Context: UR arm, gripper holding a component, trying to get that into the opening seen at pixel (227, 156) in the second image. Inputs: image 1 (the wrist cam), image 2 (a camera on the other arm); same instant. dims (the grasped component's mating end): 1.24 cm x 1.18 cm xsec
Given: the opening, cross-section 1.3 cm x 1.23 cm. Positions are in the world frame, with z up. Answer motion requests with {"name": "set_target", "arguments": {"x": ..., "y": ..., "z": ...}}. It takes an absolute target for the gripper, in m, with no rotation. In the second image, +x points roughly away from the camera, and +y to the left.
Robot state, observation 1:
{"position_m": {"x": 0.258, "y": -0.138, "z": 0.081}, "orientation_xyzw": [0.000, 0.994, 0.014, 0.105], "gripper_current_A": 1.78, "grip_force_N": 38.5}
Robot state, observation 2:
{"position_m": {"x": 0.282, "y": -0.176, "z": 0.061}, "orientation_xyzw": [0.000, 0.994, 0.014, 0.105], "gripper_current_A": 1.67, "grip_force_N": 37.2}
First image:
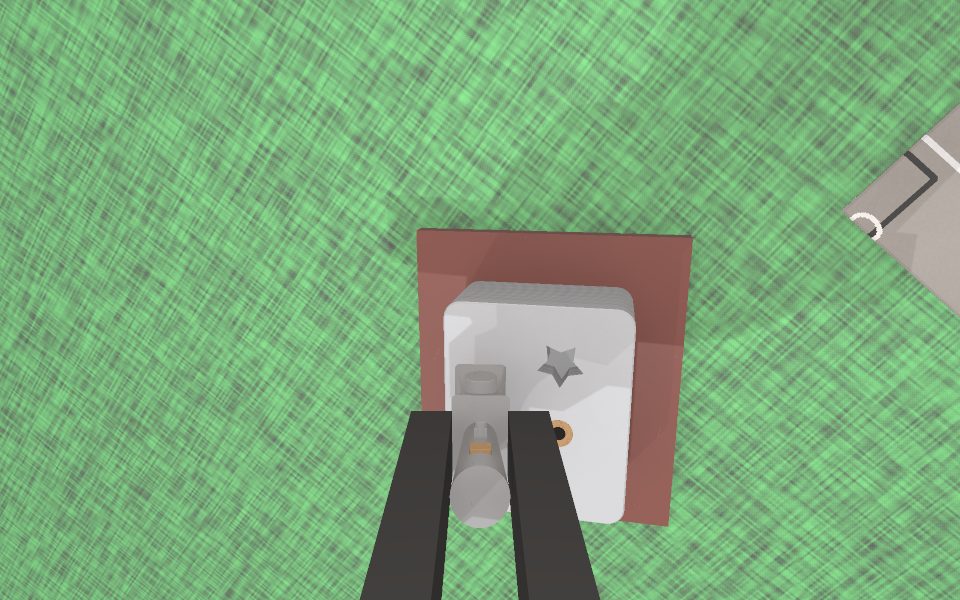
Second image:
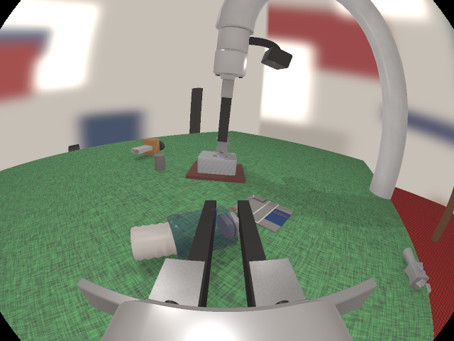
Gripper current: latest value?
1.67 A

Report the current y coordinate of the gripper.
-0.176 m

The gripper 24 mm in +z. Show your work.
Now at {"x": 0.282, "y": -0.176, "z": 0.061}
Move by {"x": 0.000, "y": 0.000, "z": 0.024}
x: 0.282 + 0.000 = 0.282
y: -0.176 + 0.000 = -0.176
z: 0.061 + 0.024 = 0.085
Final answer: {"name": "set_target", "arguments": {"x": 0.282, "y": -0.176, "z": 0.085}}
